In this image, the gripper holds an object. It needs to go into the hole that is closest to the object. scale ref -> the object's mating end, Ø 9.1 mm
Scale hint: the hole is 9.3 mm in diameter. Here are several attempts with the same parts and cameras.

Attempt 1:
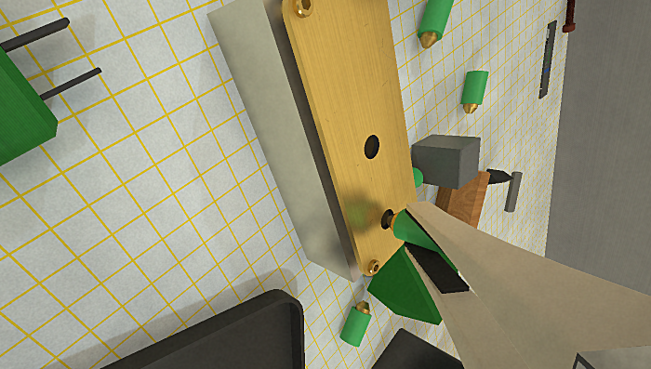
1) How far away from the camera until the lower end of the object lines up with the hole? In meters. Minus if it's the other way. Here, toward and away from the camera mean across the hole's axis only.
0.0000
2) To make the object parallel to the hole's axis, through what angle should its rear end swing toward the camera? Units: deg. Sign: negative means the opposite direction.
0
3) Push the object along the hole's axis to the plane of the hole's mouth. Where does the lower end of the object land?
x=387, y=219

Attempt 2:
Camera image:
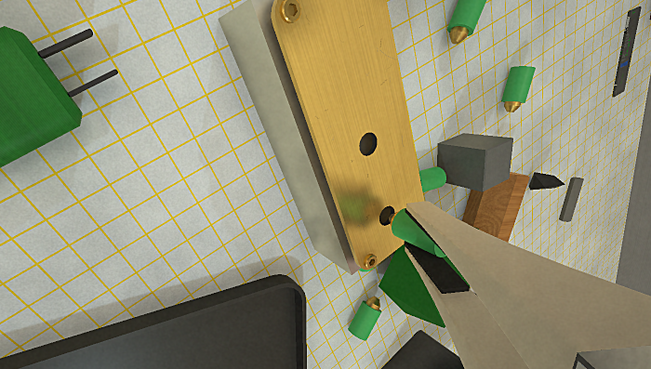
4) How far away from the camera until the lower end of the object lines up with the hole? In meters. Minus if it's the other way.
0.0000
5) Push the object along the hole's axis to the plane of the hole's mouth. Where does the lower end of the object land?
x=387, y=215

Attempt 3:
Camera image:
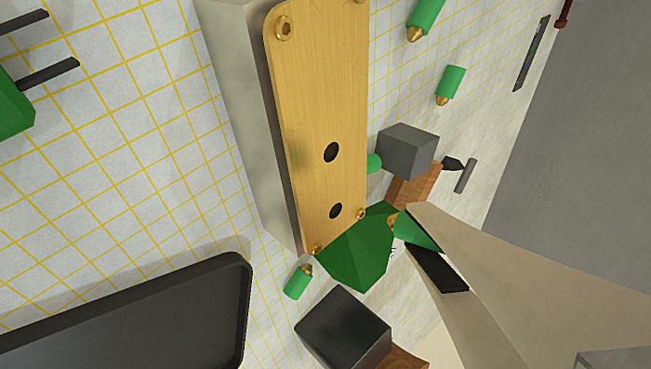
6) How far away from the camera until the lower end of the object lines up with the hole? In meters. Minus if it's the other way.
0.0030
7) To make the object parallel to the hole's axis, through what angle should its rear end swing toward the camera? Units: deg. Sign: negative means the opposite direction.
-10
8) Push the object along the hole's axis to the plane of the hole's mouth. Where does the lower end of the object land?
x=343, y=192

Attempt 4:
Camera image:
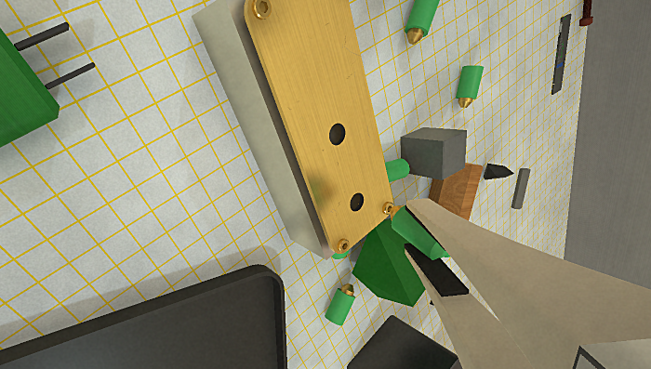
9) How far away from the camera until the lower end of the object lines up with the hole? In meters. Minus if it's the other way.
-0.0020
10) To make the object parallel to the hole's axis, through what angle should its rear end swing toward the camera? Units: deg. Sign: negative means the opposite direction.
0
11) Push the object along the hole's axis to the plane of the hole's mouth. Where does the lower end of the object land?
x=360, y=199

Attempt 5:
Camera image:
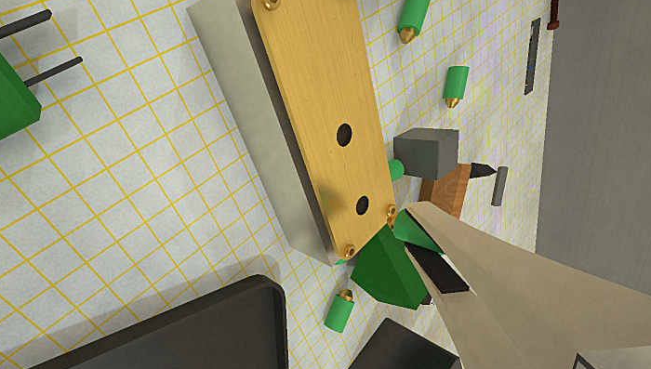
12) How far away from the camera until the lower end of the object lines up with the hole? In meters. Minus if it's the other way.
-0.0034
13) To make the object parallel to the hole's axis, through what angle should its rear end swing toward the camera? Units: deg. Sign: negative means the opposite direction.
0
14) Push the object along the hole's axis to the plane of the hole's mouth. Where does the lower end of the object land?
x=364, y=212

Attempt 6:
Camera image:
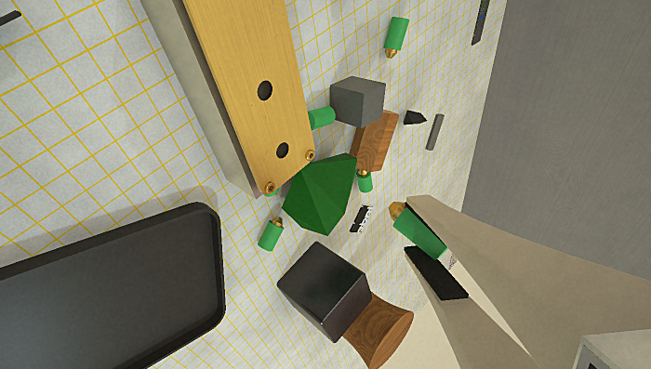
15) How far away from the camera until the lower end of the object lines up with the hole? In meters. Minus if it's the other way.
-0.0020
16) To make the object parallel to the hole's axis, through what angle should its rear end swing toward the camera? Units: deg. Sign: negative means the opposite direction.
10
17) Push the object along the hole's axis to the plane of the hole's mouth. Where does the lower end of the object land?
x=284, y=153

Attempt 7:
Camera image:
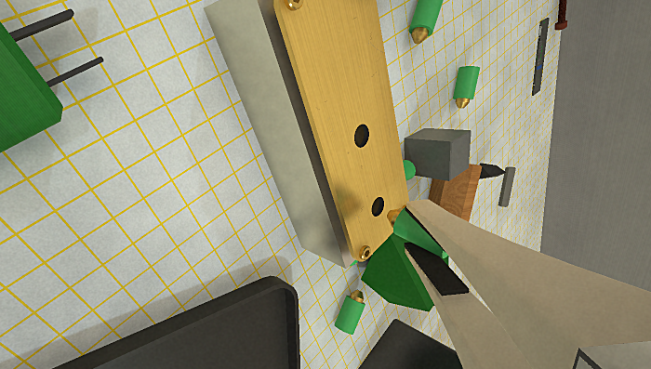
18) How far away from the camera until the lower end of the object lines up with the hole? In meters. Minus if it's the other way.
0.0028
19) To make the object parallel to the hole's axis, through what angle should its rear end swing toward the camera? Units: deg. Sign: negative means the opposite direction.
7
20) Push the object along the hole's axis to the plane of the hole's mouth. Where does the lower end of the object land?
x=373, y=209

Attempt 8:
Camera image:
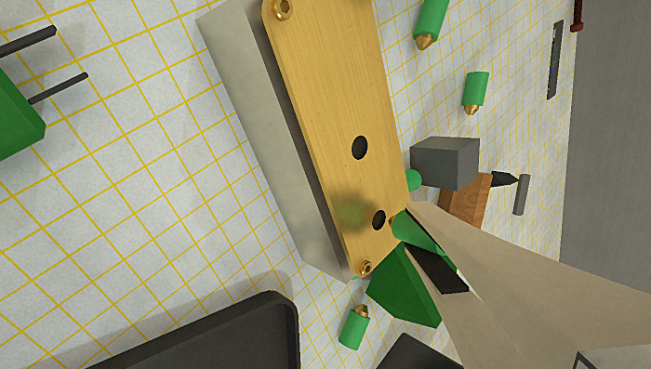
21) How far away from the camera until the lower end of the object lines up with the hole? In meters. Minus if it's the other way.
-0.0052
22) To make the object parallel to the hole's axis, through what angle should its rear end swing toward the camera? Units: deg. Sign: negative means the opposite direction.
-7
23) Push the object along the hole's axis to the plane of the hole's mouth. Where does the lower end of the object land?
x=386, y=219
